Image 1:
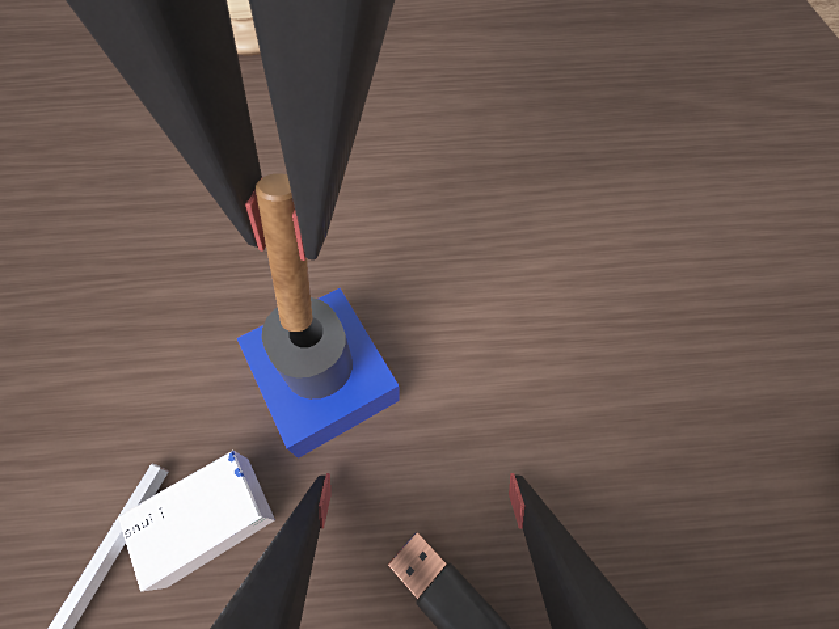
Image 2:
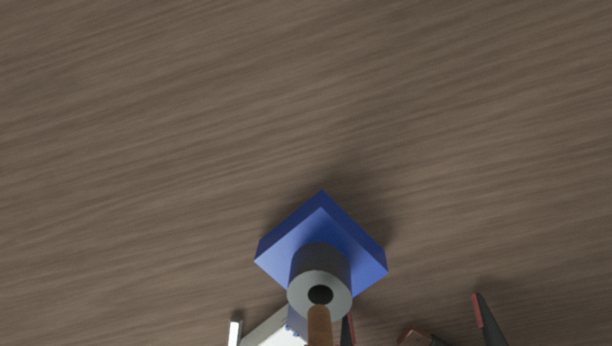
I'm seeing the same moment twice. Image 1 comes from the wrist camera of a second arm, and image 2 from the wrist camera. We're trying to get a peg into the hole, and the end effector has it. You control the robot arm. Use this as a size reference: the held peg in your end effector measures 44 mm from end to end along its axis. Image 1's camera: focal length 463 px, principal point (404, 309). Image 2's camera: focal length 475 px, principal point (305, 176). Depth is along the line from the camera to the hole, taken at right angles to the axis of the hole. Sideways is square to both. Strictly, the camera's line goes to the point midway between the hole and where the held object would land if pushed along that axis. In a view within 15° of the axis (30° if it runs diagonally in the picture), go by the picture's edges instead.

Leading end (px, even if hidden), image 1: (296, 320)
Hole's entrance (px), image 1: (306, 332)
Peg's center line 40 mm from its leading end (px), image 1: (279, 200)
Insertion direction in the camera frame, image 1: [0.00, 0.46, 0.89]
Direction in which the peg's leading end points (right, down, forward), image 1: [-0.10, 0.62, 0.78]
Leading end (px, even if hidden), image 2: (318, 314)
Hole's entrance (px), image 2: (320, 295)
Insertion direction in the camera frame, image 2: [0.06, -0.41, 0.91]
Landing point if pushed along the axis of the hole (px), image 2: (319, 297)
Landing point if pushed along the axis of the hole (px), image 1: (303, 335)
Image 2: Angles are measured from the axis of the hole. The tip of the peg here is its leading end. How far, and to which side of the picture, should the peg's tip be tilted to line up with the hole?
3° to the right
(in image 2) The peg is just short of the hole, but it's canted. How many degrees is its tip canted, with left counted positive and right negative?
+3°
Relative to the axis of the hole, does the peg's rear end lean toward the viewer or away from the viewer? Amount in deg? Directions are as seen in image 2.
Toward, 12°
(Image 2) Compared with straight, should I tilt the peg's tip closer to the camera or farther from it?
Closer to the camera.
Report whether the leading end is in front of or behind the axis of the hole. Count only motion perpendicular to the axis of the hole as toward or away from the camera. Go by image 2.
Behind
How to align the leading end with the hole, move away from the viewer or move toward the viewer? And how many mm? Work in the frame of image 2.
Toward, 1 mm
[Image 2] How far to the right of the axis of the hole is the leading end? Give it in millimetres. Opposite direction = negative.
0
